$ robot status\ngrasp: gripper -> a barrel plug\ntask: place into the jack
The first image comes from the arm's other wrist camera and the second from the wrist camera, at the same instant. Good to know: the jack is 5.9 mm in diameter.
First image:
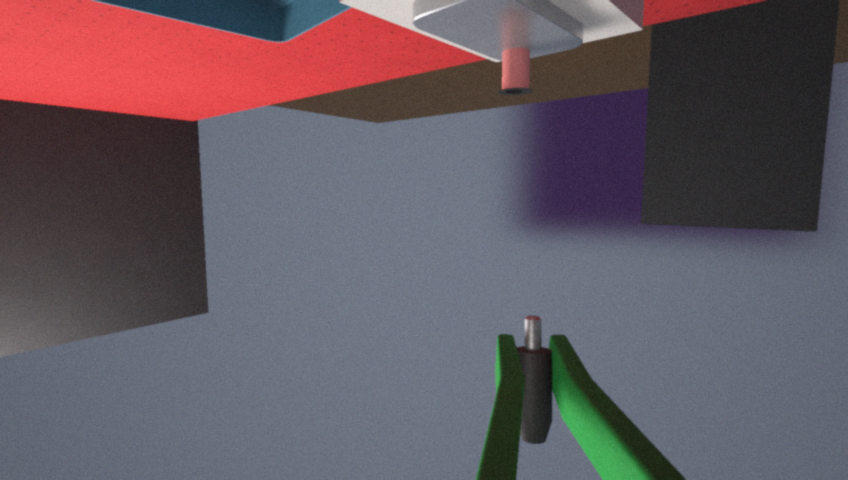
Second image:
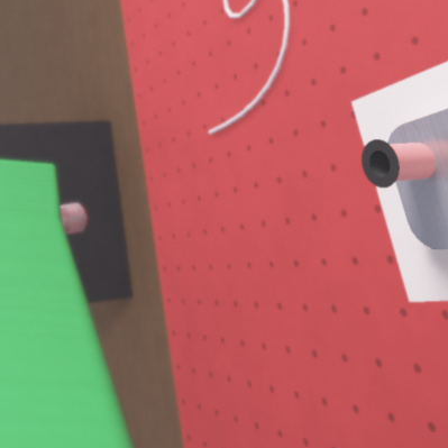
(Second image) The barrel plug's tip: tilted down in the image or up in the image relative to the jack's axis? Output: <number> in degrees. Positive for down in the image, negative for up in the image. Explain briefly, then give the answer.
Tip at [82, 216]
10 mm back along its center line: [36, 224]
If it were straight, that would be at [33, 220]
The difference has a component of 4.2 px down in the image
At about 5.41 px/mm, that's 4.2 / 5.41 = 0.8 mm
Its tail end leans asin(0.8 / 10) = 5° that way, so its tip points up in the image
Answer: -5
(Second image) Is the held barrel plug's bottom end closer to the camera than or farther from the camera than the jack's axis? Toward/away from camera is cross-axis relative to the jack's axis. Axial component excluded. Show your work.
The second image: tip at [82, 216], jack at [379, 163]
The first image: tip at [533, 316], jack at [515, 91]
Let g be the gap along the axis, d the offset away from the second image's camera, and s the offset downward in the second image
s ≈ 6.5 mm
In the second image it looks 54.3 mm out along the axis: 0.72 g + 0.7 d - 0.02 s = 54.3
In the first image it looks 71.3 mm out along the axis: 0.98 g + 0.19 d - 0.08 s = 71.3
Solving: g = 72.7 mm, d = 3.0 mm
Answer: Farther
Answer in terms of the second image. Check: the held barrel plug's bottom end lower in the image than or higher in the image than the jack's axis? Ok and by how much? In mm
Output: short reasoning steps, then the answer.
Tip at [82, 216], jack at [379, 163]
Gap along the axis ≈ 72.7 mm
Pushed straight in, it lands at [373, 192]
Its miss has a component of 29.2 px down in the image
Scale that way ≈ 4.49 px/mm
Offset = 29.2 / 4.49 = 6.5 mm
Answer: Lower, 6.5 mm
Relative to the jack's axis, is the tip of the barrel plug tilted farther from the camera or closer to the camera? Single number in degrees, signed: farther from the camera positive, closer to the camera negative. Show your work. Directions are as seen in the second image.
If it were straight, the barrel plug would be seen about 69° from end-on
It's seen about 63° from end-on
Its tail end leans 69 - 63 = 6° closer to the camera, so its tip points farther from the camera
Answer: +6
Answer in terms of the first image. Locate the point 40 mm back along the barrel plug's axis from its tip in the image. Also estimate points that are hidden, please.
[533, 438]
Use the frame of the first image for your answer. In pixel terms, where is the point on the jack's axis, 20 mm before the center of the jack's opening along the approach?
[514, 155]
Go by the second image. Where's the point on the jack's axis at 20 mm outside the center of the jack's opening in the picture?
[308, 168]
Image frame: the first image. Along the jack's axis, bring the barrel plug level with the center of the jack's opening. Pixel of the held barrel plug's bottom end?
[539, 90]
